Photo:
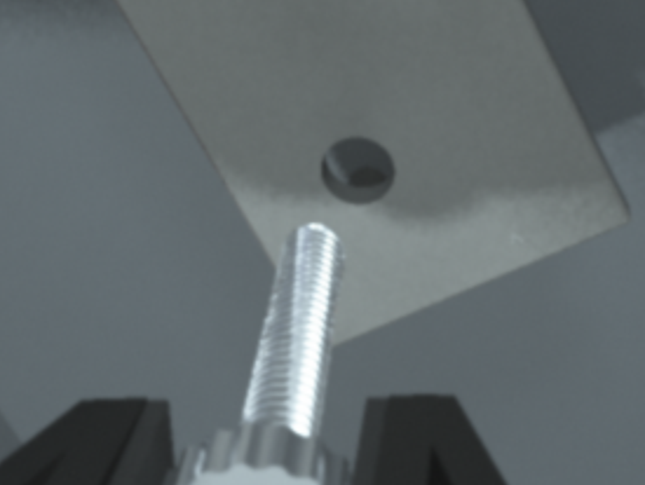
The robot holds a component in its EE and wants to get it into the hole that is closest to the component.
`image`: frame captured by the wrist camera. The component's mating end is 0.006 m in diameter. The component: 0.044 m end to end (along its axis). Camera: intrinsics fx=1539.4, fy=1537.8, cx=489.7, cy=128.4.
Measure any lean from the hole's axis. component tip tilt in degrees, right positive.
-1.8
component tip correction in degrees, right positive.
1.8
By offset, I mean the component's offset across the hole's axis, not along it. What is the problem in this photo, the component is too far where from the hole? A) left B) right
A
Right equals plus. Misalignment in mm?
-2.2 mm
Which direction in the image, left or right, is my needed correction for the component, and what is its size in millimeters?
Right, 2.2 mm
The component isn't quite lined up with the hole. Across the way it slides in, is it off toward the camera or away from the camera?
away
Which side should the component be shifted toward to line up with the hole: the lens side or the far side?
the lens side
